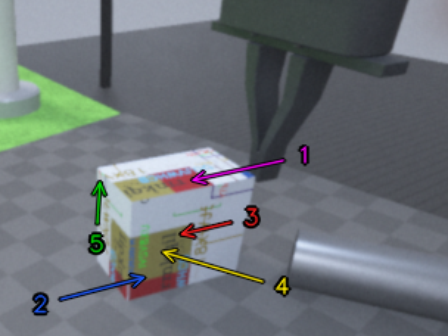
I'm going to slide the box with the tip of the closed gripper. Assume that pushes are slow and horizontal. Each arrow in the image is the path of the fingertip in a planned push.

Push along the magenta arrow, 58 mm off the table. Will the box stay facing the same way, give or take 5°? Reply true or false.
true
